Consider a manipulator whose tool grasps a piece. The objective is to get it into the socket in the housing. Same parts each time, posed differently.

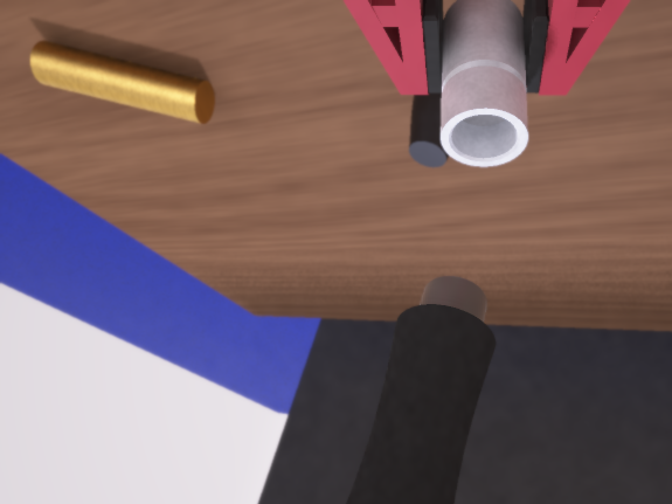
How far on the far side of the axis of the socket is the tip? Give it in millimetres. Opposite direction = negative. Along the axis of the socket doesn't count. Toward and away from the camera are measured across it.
-1.4

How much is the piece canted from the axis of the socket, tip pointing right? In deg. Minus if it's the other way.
11.0

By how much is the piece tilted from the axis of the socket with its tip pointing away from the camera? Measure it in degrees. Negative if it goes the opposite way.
13.8

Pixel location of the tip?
(456, 296)

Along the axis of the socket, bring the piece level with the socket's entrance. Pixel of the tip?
(457, 133)

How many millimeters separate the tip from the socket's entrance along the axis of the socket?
27.5 mm

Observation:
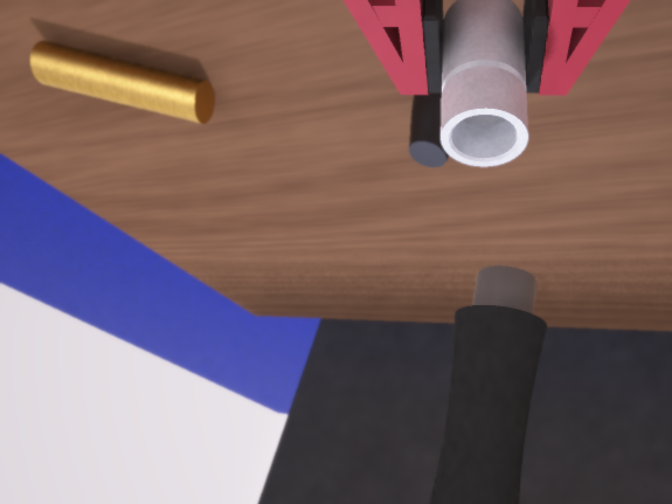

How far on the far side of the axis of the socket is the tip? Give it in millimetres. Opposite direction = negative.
3.2

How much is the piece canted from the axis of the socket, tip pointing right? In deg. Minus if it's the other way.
8.7

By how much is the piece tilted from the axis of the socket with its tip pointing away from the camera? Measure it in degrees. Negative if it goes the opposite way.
-4.9

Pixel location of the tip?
(506, 277)

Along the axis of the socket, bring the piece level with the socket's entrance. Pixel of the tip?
(504, 151)

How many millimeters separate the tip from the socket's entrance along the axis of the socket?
22.4 mm

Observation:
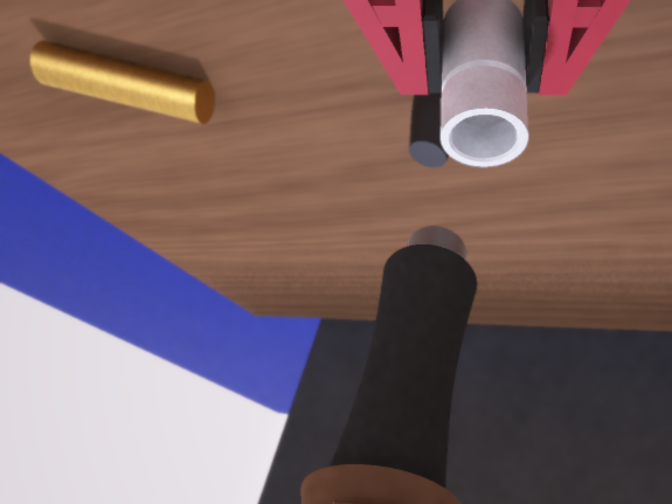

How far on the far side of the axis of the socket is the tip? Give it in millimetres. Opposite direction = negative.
2.6

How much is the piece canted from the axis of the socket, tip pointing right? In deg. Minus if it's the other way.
6.6

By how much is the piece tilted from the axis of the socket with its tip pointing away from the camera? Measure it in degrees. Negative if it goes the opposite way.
19.3

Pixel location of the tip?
(437, 248)

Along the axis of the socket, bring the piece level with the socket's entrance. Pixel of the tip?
(439, 149)

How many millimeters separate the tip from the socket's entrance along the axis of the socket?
17.9 mm

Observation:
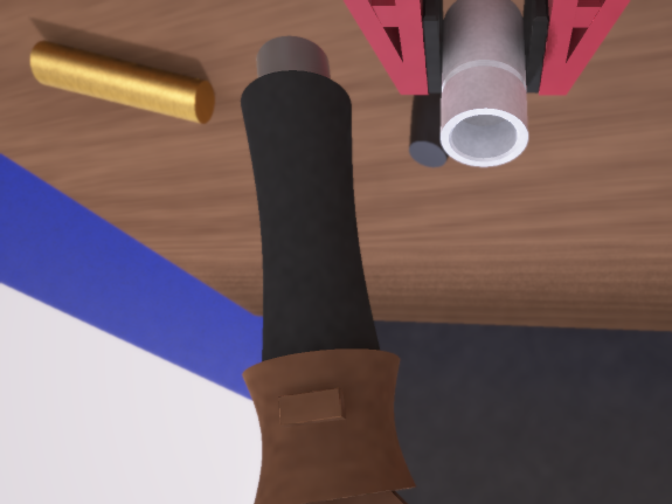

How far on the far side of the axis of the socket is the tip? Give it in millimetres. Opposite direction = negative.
-12.7

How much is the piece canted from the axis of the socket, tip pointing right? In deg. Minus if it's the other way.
-9.5

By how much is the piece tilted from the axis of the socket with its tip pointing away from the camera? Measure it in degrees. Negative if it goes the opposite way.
-5.2

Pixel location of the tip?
(292, 60)

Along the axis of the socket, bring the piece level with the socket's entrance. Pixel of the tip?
(293, 54)

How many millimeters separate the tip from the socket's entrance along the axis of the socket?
1.0 mm

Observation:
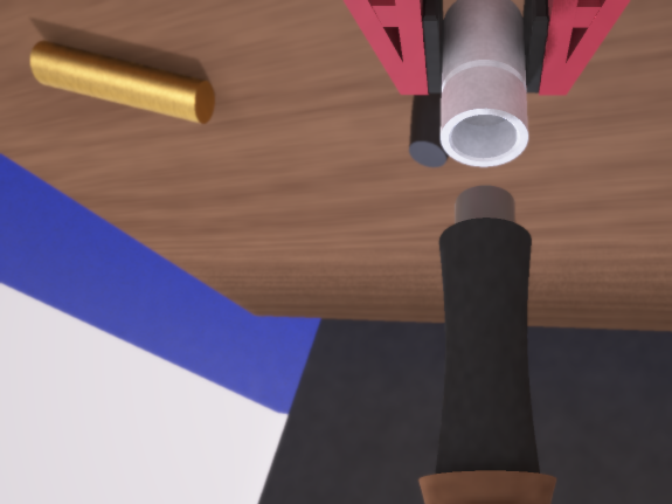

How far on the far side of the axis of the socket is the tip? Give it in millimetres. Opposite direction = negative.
0.0

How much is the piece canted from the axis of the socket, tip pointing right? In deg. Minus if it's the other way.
0.0

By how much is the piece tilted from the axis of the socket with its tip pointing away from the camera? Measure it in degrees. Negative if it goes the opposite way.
0.0

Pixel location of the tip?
(484, 202)

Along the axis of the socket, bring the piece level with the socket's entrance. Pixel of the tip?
(484, 139)

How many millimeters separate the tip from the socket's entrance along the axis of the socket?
11.4 mm

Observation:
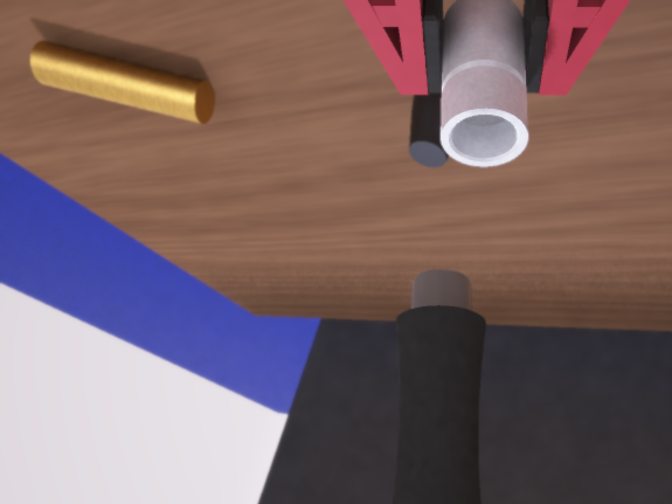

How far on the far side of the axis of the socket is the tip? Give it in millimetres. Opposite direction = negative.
6.5

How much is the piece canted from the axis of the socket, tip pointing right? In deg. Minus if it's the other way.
0.4

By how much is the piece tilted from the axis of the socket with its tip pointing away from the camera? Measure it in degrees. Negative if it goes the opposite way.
-0.3

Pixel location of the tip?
(442, 281)

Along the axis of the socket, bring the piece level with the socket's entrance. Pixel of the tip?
(444, 164)

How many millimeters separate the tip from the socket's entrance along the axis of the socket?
21.6 mm

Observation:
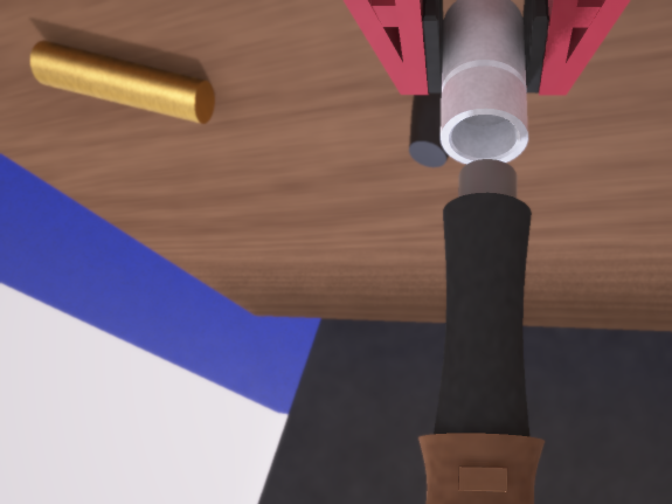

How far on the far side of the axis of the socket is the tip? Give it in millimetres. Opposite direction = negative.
1.5

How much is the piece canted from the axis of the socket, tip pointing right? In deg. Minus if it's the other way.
1.8

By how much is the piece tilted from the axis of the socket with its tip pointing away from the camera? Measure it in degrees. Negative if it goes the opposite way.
-5.3

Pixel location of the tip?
(488, 174)

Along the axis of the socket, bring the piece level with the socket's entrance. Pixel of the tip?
(487, 145)

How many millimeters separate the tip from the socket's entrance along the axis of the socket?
5.4 mm

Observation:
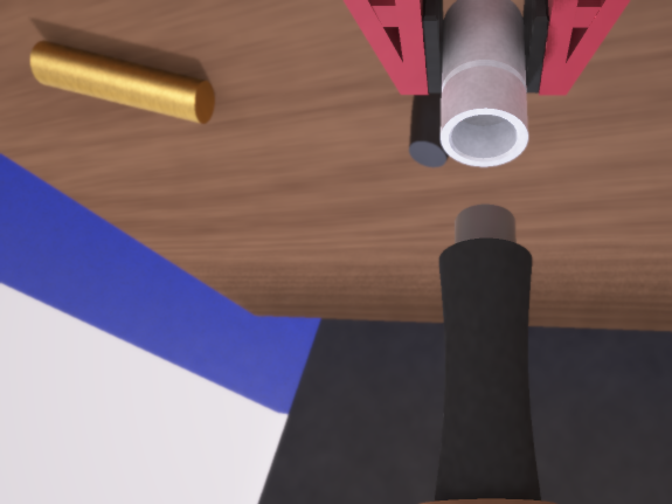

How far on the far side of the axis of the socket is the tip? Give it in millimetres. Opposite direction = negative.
0.0

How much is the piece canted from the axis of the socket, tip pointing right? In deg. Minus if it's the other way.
0.0

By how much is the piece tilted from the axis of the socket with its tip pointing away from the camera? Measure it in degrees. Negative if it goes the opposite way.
0.0

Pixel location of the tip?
(485, 220)

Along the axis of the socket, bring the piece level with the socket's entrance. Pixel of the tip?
(484, 139)

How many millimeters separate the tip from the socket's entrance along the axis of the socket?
14.6 mm
